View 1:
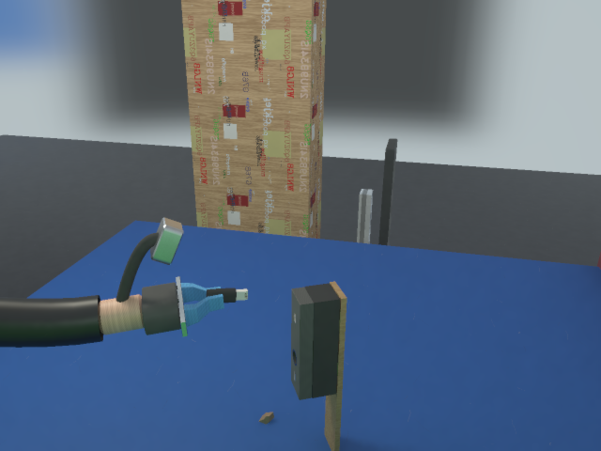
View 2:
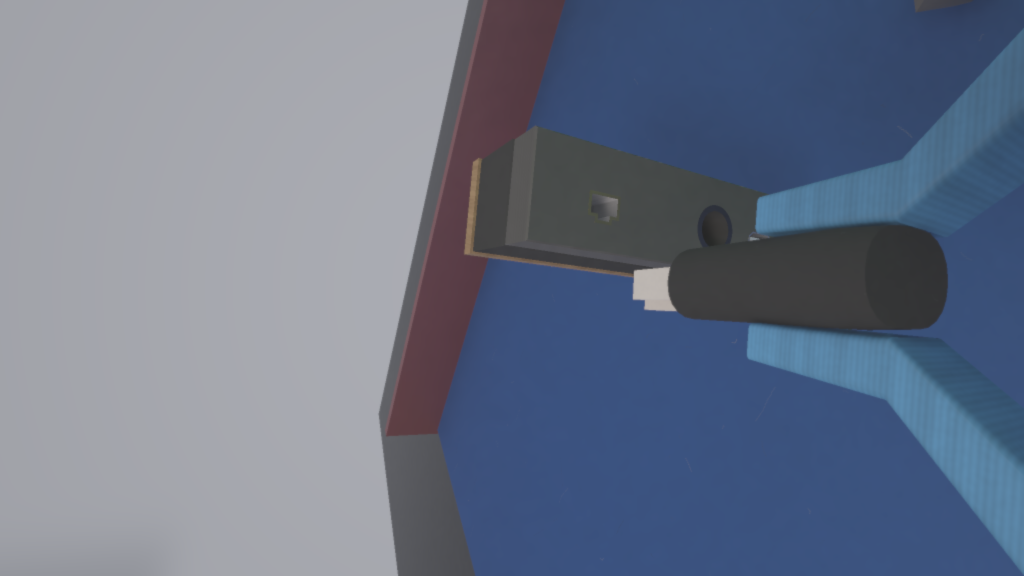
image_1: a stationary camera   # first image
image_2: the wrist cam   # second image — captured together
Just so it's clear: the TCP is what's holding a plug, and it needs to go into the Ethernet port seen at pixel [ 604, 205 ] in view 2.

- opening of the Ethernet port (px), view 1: [294, 317]
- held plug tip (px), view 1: [247, 294]
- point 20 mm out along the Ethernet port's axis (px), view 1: [279, 320]
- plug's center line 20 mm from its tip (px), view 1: [231, 295]
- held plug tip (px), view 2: [653, 286]
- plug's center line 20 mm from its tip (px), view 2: [721, 284]
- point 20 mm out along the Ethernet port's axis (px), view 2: [642, 196]
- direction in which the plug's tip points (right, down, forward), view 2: [-0.34, 0.02, 0.94]
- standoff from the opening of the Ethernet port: 52.6 mm
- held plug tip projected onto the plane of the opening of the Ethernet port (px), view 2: [542, 285]
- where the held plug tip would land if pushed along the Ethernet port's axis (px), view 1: [288, 288]

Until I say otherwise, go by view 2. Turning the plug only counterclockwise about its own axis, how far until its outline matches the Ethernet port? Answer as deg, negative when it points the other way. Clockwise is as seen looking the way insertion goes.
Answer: -2

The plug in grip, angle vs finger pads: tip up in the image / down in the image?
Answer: down

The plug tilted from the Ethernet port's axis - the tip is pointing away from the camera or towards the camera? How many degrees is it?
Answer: 5° away

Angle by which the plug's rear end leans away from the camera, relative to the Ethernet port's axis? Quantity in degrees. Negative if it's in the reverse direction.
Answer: -5

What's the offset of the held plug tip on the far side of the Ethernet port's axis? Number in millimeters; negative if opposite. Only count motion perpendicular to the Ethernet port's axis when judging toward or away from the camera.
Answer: -30.4

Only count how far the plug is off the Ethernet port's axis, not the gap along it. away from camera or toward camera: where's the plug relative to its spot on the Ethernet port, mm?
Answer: toward camera, 30.4 mm

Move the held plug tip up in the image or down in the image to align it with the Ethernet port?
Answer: up

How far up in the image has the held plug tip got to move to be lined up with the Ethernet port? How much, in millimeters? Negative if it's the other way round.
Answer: +24.8
